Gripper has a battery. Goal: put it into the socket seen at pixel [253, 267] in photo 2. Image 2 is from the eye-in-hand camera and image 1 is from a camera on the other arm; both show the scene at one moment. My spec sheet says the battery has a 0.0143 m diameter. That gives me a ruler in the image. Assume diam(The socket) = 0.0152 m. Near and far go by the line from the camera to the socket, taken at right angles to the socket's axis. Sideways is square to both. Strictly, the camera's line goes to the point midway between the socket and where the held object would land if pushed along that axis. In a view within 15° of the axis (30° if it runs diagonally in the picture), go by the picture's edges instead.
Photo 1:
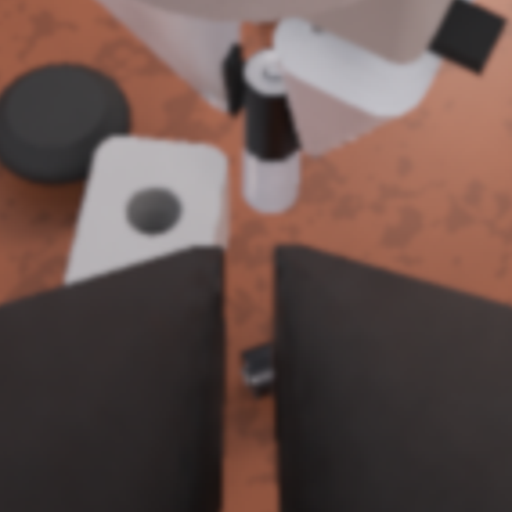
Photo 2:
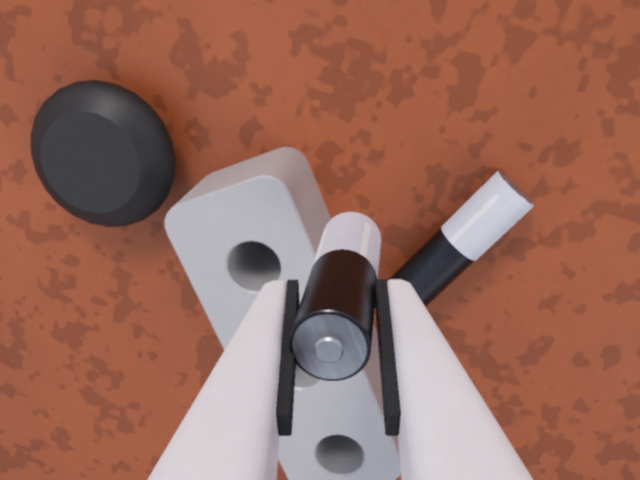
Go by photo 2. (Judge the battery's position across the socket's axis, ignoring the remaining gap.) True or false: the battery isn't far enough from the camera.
True

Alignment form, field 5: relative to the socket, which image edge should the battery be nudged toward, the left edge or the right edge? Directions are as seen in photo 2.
Left edge

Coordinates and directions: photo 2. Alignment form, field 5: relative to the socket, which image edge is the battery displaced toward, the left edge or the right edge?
Right edge

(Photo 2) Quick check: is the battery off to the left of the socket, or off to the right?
It's off to the right.
